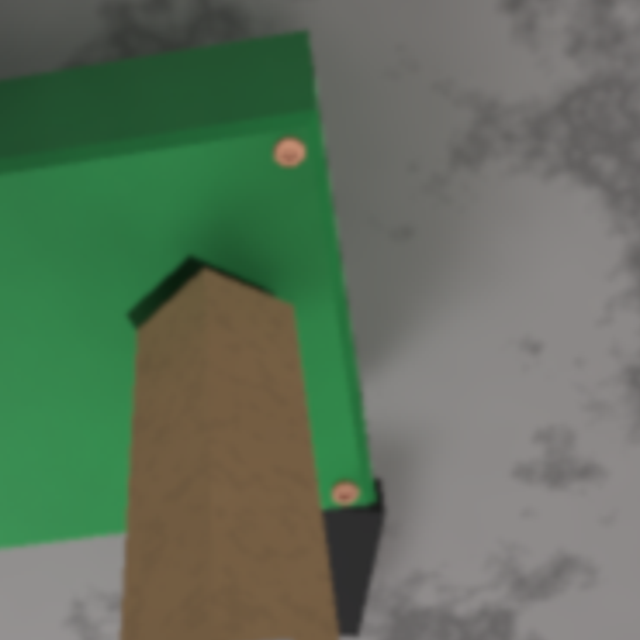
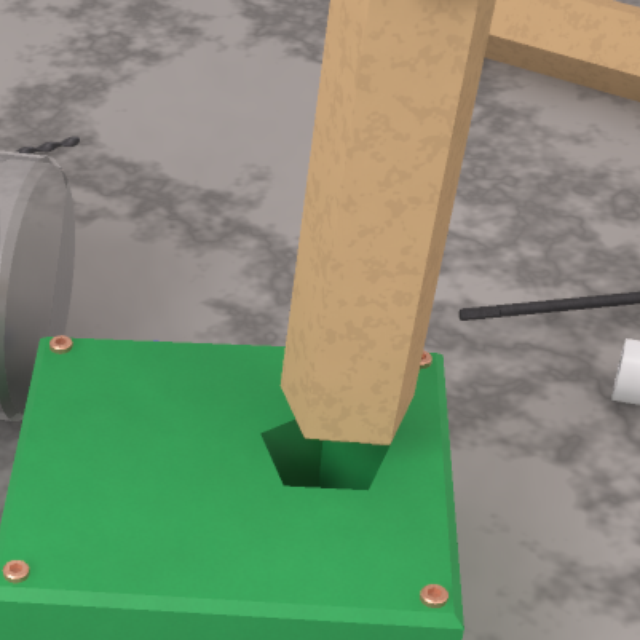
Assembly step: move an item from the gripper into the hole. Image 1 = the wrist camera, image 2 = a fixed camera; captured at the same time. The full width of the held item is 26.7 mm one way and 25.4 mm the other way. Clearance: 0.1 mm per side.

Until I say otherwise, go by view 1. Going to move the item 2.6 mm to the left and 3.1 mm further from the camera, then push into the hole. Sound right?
No. Tilt the item's back end 2° to the left, pivoting on its leading end. Then make that move, and guide it straight in.
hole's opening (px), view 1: [204, 324]
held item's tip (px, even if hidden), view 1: [219, 336]
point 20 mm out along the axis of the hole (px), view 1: [201, 385]
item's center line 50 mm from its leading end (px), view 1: [227, 519]
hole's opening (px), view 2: [326, 450]
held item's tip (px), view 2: [346, 408]
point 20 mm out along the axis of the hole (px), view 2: [334, 372]
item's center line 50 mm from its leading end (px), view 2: [382, 192]
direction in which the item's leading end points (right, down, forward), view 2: [0.01, 0.70, 0.72]
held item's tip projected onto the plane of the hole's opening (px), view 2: [342, 443]
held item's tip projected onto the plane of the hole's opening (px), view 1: [220, 310]
